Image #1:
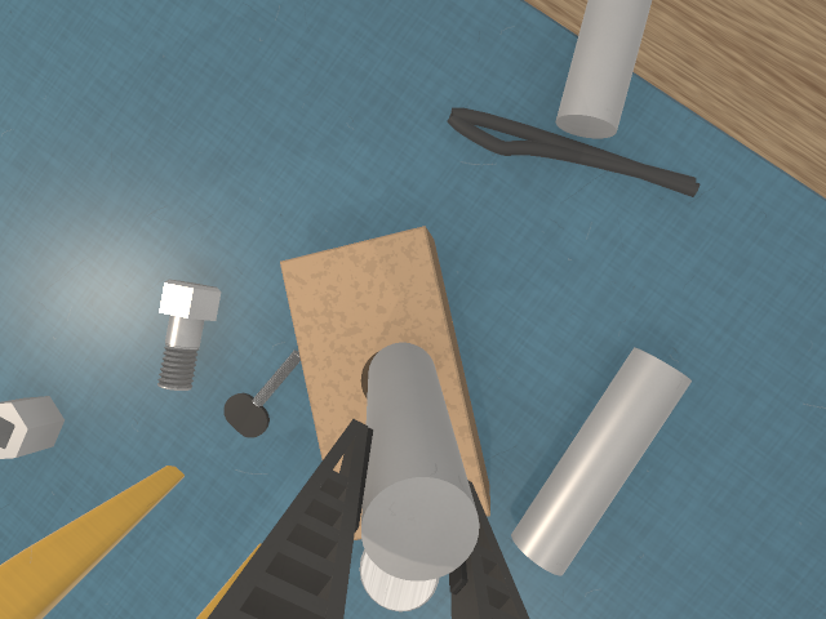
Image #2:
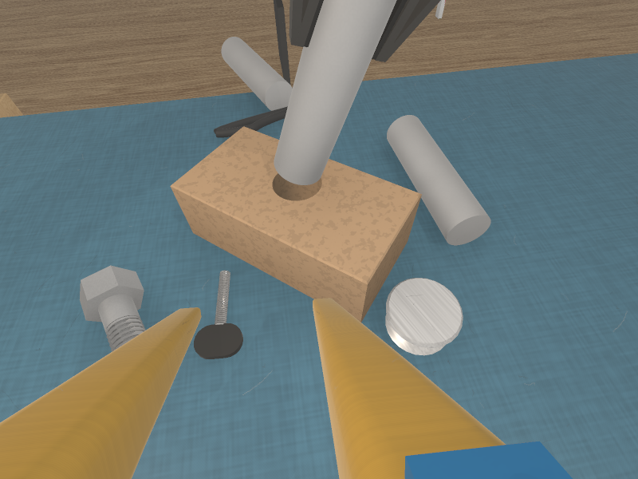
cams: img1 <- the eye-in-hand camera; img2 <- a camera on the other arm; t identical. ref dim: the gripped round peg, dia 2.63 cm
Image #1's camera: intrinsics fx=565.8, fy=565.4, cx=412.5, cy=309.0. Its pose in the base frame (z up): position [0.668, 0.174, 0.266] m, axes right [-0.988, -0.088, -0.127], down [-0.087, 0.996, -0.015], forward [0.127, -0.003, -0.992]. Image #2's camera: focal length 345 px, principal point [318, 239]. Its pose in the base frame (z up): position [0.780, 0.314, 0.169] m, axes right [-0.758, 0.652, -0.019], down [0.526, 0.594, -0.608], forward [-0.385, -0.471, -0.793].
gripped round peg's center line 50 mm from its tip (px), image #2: [327, 80]
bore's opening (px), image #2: [297, 182]
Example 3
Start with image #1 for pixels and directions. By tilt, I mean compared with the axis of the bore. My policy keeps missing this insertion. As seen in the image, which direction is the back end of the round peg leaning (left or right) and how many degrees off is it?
Right, 10 degrees
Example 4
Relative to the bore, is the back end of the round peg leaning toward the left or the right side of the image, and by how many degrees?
Toward the right side, 10 degrees
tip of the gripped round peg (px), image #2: [298, 166]
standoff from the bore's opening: 6.6 mm
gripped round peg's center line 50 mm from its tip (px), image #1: [409, 432]
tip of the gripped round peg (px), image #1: [402, 374]
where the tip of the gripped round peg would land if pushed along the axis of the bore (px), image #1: [404, 373]
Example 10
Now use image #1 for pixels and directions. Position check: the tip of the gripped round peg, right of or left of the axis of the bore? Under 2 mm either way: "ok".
right
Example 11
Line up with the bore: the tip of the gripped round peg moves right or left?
left
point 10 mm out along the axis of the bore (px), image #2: [295, 168]
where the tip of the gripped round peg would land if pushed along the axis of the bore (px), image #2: [299, 175]
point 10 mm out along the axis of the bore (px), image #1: [389, 383]
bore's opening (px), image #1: [393, 380]
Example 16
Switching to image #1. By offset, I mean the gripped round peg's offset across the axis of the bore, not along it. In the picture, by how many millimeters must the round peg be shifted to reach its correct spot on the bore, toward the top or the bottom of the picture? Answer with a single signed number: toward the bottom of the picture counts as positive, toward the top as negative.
+3.2 mm
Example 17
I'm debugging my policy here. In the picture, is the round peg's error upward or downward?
Upward
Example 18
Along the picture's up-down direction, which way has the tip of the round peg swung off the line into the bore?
Upward
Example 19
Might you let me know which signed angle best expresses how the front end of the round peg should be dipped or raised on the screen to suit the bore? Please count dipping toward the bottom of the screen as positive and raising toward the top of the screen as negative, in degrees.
+15°
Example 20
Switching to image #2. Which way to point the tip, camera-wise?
Toward the camera.
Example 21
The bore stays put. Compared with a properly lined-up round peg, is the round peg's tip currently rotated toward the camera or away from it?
The tip is rotated 5° away from the camera.
